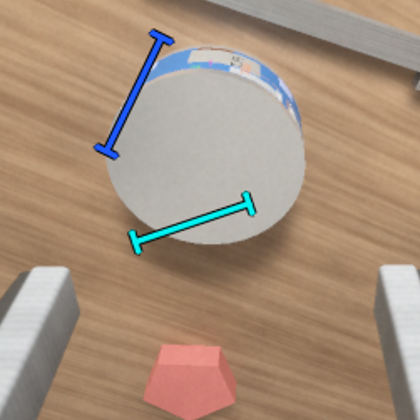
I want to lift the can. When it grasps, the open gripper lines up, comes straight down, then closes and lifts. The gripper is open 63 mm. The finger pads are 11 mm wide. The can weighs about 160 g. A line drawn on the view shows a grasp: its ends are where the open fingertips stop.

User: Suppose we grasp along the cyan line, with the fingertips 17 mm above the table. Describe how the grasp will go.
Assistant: A finger hits the can on the way in.
